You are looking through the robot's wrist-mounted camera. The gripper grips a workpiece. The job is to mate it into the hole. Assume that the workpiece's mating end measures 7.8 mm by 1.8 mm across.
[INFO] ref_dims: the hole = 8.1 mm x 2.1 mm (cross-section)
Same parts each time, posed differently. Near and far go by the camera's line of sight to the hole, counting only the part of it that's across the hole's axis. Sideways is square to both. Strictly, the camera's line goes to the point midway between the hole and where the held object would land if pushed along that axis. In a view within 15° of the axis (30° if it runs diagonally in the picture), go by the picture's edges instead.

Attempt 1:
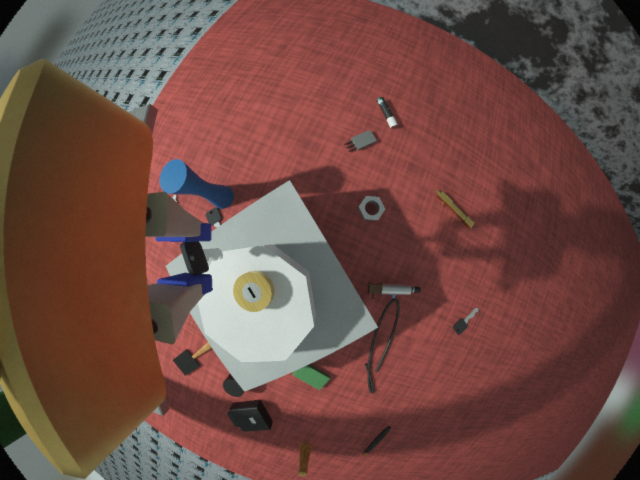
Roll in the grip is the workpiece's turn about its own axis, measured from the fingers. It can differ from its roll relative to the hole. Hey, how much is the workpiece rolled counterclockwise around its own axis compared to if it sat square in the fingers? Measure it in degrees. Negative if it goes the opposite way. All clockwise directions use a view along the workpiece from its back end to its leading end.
22
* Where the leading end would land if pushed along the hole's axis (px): (223, 253)

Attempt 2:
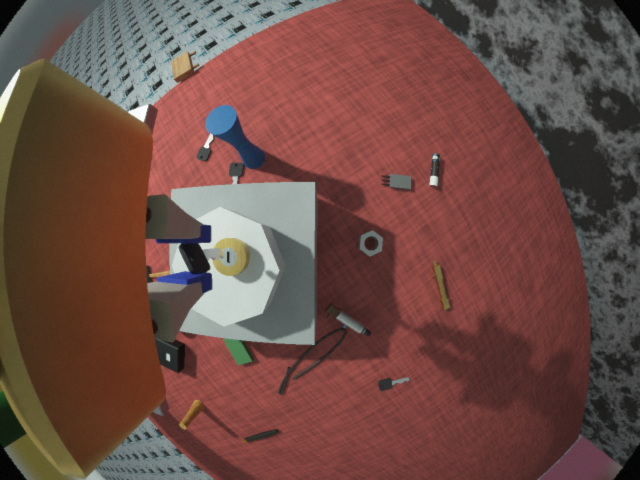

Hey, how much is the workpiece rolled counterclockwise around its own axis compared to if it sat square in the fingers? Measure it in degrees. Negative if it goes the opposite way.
31
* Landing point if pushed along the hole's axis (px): (229, 252)

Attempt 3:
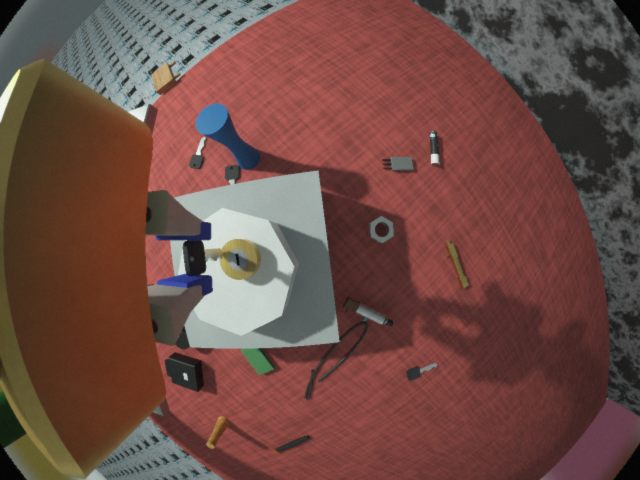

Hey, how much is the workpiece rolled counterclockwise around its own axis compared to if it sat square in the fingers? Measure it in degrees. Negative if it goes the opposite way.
6
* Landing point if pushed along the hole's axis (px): (222, 253)

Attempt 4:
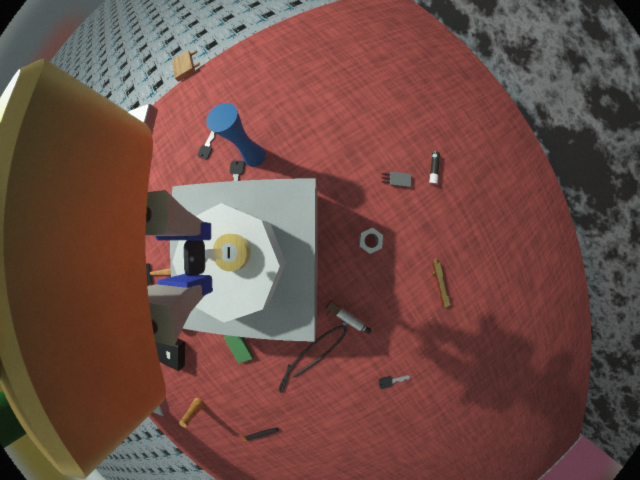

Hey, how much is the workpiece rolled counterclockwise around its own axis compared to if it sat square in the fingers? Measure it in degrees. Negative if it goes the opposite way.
0
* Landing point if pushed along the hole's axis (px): (228, 252)

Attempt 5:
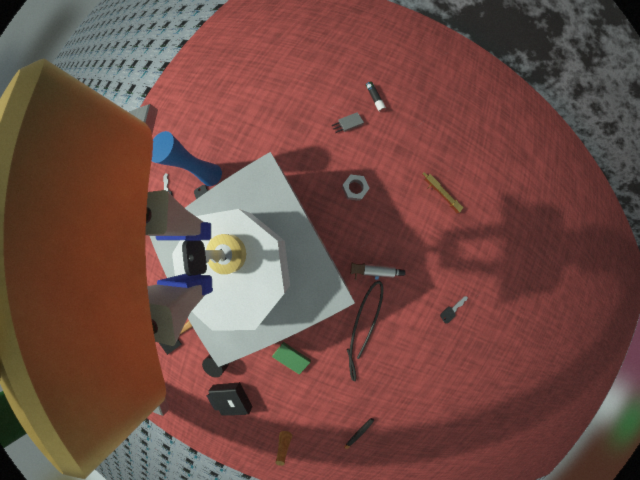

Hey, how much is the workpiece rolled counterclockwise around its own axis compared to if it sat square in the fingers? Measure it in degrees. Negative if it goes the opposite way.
8
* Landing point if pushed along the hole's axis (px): (224, 255)

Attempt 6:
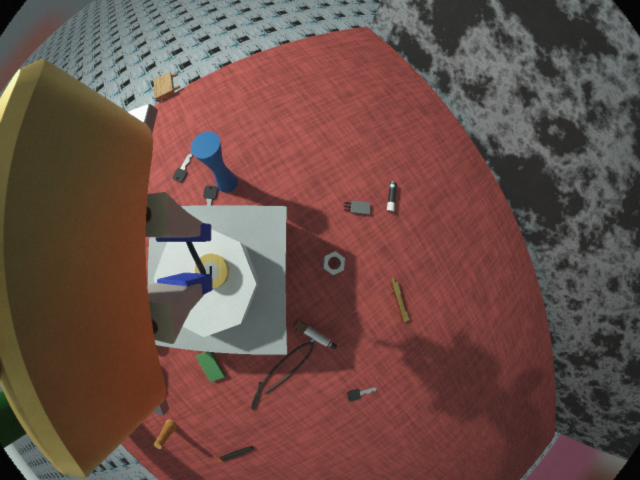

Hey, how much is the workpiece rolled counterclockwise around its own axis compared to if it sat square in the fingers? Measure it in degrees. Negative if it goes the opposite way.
27
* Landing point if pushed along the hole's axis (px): (210, 268)

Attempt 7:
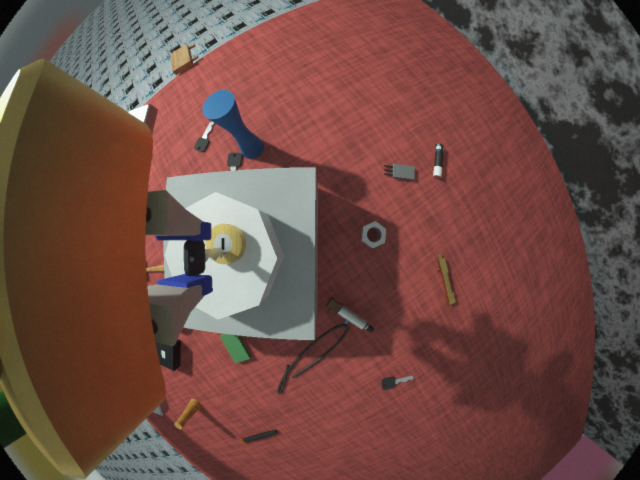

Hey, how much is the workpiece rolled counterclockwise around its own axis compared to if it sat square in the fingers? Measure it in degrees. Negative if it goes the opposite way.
0
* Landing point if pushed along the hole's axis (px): (222, 252)

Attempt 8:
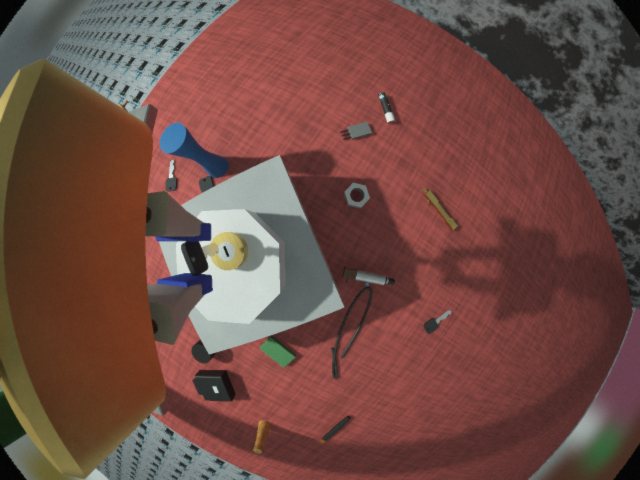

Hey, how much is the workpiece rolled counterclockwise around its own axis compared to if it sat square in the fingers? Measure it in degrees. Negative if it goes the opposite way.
21
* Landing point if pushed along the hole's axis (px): (223, 246)
